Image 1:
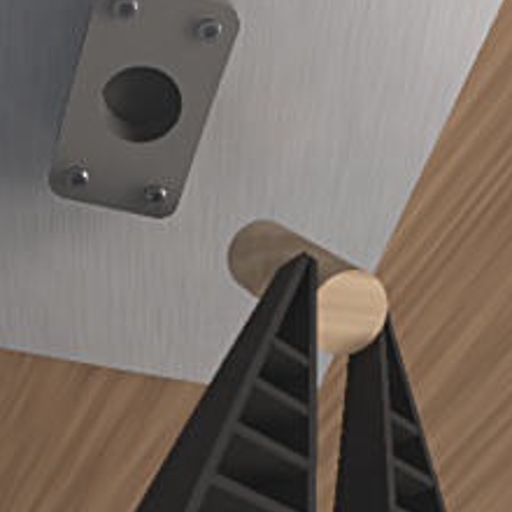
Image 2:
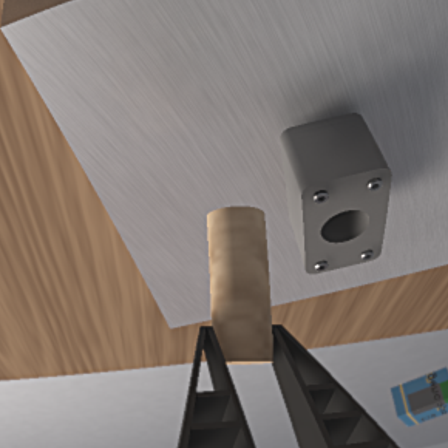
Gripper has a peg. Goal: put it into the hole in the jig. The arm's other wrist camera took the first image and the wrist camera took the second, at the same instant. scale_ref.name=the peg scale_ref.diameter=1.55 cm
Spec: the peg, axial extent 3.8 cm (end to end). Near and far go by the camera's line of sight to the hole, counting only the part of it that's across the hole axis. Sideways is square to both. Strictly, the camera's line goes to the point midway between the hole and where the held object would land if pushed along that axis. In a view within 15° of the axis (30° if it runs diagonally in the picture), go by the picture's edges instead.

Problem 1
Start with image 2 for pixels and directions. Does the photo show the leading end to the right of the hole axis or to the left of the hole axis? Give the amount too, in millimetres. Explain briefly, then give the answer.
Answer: Leading end at (235, 215), hole at (345, 227)
Gap along the axis ≈ 4.6 mm
Pushed straight in, it lands at (232, 202)
Its miss has a component of 99.4 px to the left
Scale that way ≈ 3.42 px/mm
Offset = 99.4 / 3.42 = 29.1 mm
So: Left, 29.1 mm
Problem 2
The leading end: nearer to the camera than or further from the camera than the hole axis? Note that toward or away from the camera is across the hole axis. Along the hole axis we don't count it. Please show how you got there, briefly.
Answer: Image 2: leading end at (235, 215), hole at (345, 227)
Image 1: leading end at (261, 255), hole at (140, 105)
Let g be the gap along the axis, d the offset away from image 2's camera, and s the offset to the right in image 2
s ≈ -29.1 mm
In image 2 it looks -13.1 mm out along the axis: 0.84 g + 0.54 d + 0.05 s = -13.1
In image 1 it looks 31.7 mm out along the axis: 0.37 g - 0.92 d - 0.13 s = 31.7
Solving: g = 4.5 mm, d = -28.5 mm
So: Nearer
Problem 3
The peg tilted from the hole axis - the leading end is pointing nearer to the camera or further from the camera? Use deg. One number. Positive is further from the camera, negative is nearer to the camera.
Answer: -18
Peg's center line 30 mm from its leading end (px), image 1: (326, 298)
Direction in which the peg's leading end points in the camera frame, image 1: [-0.48, -0.32, 0.82]
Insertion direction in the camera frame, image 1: [-0.22, -0.58, 0.78]
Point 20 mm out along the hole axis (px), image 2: (365, 283)
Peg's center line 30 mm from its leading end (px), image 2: (241, 329)
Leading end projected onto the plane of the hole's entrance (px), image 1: (258, 243)
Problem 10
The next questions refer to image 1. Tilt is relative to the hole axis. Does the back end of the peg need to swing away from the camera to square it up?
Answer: Yes
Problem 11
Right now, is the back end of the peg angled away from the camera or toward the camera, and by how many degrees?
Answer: Toward the camera, 13 degrees
